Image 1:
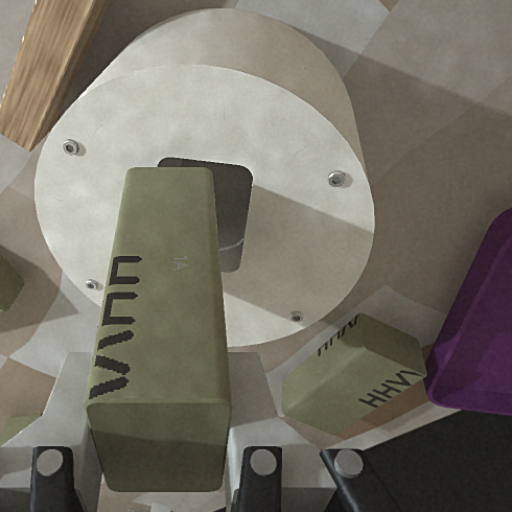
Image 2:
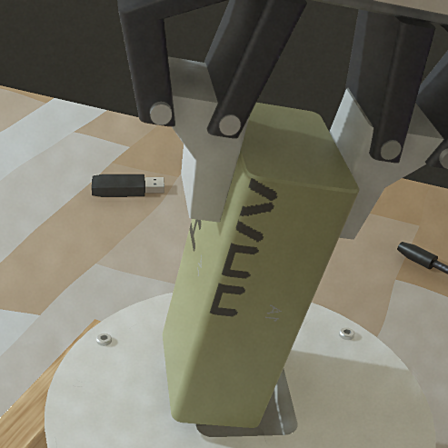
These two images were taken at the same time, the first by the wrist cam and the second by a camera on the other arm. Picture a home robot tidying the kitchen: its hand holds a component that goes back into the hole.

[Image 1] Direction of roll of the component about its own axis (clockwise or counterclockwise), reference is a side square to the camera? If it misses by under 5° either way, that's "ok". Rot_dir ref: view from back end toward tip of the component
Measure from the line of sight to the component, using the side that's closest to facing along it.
ok
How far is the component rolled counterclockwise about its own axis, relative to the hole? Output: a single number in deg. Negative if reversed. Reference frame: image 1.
1.7
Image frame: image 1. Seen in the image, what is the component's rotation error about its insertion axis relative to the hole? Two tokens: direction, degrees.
anticlockwise 1.7
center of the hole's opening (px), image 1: (201, 219)
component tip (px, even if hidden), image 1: (170, 220)
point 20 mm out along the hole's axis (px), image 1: (191, 257)
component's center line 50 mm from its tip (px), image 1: (166, 336)
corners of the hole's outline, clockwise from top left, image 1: (156, 155), (254, 166), (238, 274), (158, 262)
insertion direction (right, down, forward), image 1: [0.18, -0.66, 0.73]
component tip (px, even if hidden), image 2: (208, 377)
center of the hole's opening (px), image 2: (239, 383)
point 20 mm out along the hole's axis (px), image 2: (244, 335)
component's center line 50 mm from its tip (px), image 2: (251, 246)
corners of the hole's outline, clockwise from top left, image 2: (186, 338), (275, 336), (300, 434), (197, 437)
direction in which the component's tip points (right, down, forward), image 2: [-0.19, 0.73, 0.66]
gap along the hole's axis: 3 mm
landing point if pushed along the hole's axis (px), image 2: (207, 383)
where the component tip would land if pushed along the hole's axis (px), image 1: (172, 215)
